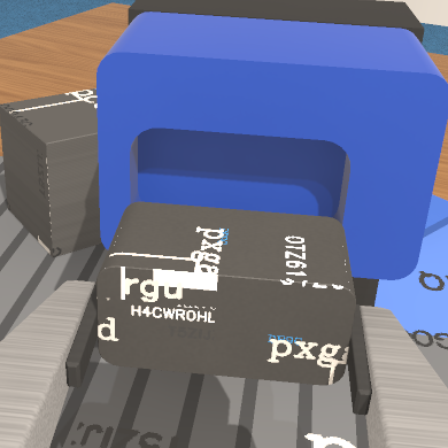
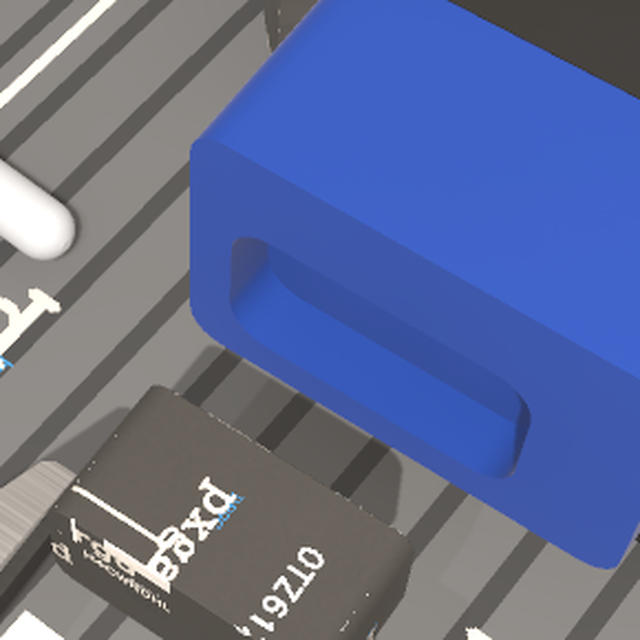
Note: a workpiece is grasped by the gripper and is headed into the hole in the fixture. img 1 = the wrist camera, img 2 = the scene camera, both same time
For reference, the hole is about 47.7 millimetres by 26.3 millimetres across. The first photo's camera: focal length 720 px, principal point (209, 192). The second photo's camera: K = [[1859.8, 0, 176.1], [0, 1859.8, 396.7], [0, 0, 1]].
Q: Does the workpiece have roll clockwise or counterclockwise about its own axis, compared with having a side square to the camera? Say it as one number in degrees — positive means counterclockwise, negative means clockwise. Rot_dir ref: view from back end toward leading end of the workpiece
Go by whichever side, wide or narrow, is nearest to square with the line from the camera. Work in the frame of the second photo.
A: 14

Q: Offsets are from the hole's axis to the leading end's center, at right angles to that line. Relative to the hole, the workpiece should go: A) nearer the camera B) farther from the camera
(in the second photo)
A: A
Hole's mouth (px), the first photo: (237, 189)
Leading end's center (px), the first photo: (230, 255)
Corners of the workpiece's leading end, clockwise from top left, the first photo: (122, 199), (347, 217), (333, 308), (123, 290)
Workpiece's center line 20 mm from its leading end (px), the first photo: (223, 317)
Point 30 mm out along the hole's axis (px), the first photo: (228, 261)
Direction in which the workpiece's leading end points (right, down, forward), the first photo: [0.09, -0.45, 0.89]
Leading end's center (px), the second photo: (277, 492)
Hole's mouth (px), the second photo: (372, 359)
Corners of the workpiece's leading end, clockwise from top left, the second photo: (149, 376), (418, 542), (402, 606), (152, 448)
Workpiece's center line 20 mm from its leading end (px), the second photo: (191, 604)
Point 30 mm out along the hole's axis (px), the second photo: (249, 519)
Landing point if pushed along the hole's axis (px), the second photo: (371, 369)
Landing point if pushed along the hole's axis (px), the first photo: (237, 200)
